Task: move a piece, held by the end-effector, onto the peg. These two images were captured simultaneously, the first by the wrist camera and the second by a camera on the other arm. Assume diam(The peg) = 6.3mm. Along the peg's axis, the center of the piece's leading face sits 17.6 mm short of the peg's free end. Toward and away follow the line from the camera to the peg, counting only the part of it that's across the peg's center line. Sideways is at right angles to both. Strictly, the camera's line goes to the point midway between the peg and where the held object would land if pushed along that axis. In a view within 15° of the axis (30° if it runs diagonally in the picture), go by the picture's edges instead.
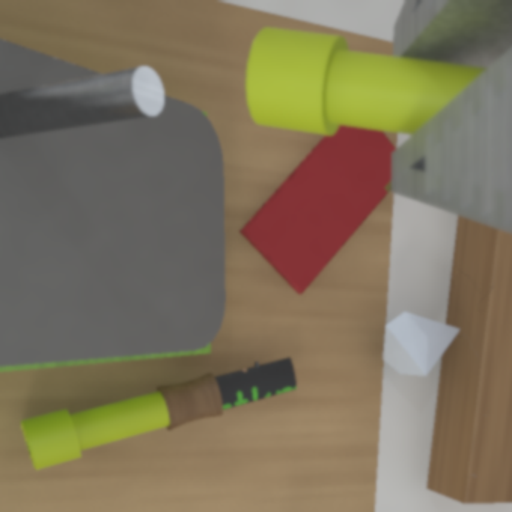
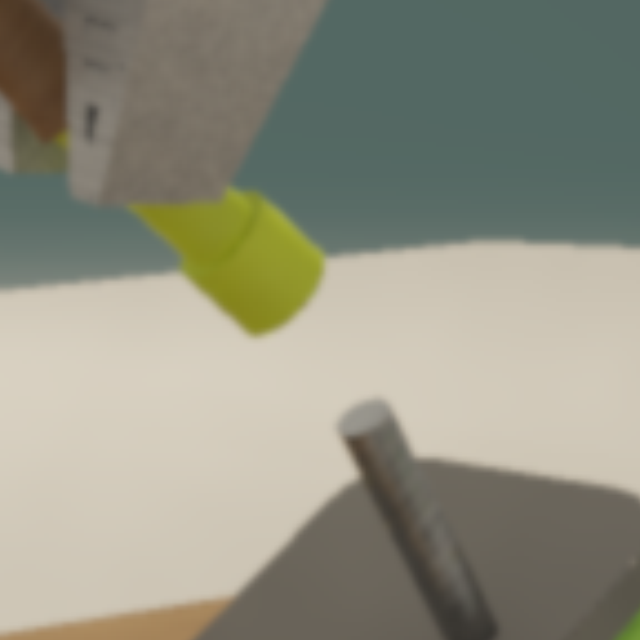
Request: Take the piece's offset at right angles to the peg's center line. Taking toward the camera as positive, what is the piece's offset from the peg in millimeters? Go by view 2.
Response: 1.0 mm
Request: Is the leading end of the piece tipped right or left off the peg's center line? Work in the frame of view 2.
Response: right
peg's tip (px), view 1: (148, 91)
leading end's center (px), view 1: (262, 76)
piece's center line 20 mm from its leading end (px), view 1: (415, 97)
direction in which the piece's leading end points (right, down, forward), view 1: [-0.95, -0.23, 0.22]
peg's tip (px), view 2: (363, 417)
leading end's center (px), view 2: (286, 294)
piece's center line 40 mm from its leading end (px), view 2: (7, 36)
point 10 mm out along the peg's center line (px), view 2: (325, 343)
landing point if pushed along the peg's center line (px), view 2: (352, 427)
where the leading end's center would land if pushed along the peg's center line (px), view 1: (157, 94)
